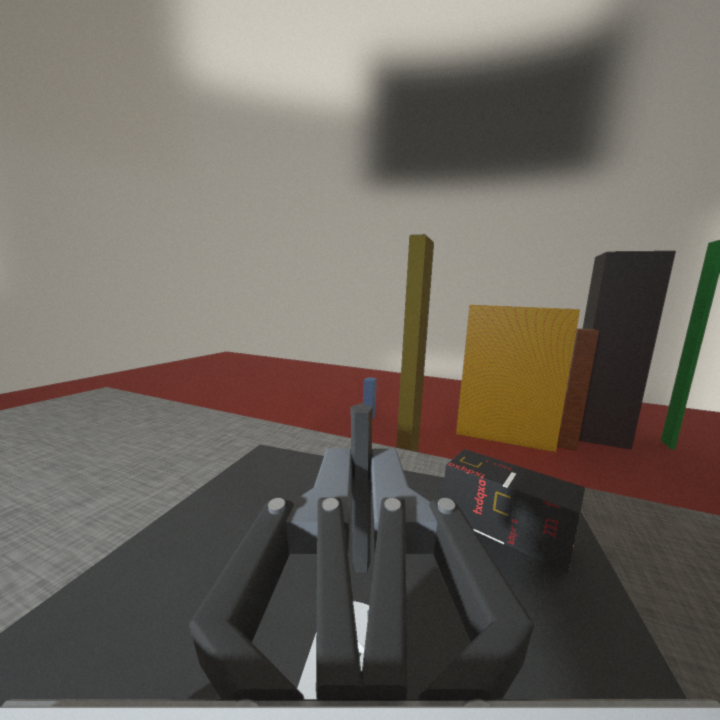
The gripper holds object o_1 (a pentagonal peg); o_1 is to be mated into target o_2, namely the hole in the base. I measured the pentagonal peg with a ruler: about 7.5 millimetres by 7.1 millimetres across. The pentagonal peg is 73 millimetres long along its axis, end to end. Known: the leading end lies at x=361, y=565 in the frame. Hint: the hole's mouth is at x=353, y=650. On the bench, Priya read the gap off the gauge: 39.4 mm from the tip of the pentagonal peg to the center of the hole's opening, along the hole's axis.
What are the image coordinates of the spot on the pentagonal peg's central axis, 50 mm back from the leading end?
x=361, y=465

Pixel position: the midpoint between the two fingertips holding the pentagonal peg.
x=361, y=462

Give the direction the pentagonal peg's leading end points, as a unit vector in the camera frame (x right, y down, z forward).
[0.00, 0.94, 0.35]

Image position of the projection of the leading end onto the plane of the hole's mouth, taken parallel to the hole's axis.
x=358, y=641

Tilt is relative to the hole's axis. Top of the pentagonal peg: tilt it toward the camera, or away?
Away

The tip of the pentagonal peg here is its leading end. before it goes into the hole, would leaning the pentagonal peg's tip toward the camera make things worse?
no

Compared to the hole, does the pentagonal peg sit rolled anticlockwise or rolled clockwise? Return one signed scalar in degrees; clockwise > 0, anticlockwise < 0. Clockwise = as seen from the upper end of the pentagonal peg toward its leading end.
-12

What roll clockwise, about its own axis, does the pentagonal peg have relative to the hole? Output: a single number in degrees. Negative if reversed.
-12

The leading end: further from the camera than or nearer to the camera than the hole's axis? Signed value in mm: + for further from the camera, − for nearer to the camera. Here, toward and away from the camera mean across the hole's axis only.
4.2

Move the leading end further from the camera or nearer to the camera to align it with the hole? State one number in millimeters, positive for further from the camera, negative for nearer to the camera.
-4.2
